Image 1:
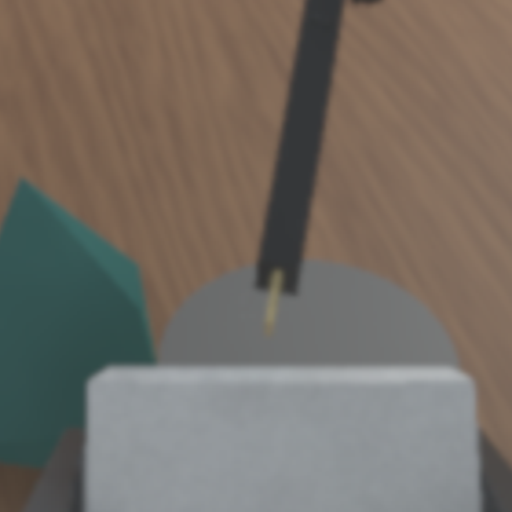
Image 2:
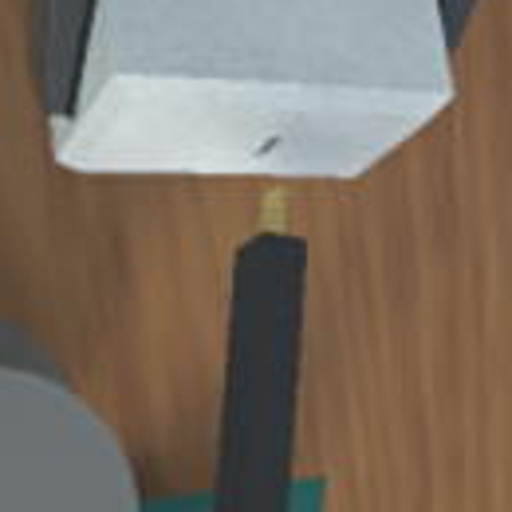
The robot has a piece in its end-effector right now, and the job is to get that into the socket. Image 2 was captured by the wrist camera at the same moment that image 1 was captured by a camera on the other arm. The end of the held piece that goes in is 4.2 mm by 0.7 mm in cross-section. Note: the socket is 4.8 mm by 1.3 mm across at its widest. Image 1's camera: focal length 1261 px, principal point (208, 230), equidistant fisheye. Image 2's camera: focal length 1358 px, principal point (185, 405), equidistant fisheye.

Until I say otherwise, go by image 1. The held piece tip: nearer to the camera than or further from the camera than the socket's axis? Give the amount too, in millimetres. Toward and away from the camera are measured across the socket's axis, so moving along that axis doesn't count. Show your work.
Image 1: tip at (268, 328), socket at (255, 393)
Image 2: tip at (274, 191), socket at (267, 146)
Let g be the gap along the axis, d the offset away from image 1's camera, and s the offset to the right in image 1
s ≈ 1.3 mm
In image 1 it looks 6.2 mm out along the axis: 0.97 g - 0.24 d = 6.2
In image 2 it looks 4.4 mm out along the axis: 0.94 g + 0.3 d - 0.16 s = 4.4
Solving: g = 5.7 mm, d = -2.6 mm
Answer: 2.6 mm nearer
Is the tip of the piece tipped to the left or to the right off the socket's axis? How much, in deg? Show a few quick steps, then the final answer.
Tip at (268, 328)
30 mm back along its center line: (313, 70)
If it were straight, that would be at (263, 57)
The difference has a component of 49.9 px to the right
At about 9.35 px/mm, that's 49.9 / 9.35 = 5.3 mm
Its back end leans asin(5.3 / 30) = 10° that way, so its tip points to the left
Answer: 10 deg left
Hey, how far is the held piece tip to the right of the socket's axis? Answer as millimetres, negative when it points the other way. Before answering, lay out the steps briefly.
Tip at (268, 328), socket at (255, 393)
Gap along the axis ≈ 5.8 mm
Pushed straight in, it lands at (269, 386)
Its miss has a component of 13.4 px to the right
Scale that way ≈ 10.35 px/mm
Offset = 13.4 / 10.35 = 1.3 mm
Answer: 1.3
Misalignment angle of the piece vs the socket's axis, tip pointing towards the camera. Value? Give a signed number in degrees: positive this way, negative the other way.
4
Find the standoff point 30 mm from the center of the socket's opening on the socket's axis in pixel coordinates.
(252, 117)
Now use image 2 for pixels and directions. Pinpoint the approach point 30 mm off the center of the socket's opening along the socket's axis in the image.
(304, 444)
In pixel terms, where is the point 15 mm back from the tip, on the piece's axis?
(263, 343)
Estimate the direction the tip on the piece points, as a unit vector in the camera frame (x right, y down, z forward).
[0.09, -0.98, 0.18]
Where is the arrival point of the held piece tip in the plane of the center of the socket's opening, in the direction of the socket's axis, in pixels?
(267, 136)
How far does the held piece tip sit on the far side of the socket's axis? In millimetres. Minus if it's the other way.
-2.9
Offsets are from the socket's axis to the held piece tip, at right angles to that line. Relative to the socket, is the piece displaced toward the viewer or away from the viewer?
Toward the viewer
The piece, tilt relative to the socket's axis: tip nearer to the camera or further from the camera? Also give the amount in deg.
2 deg further
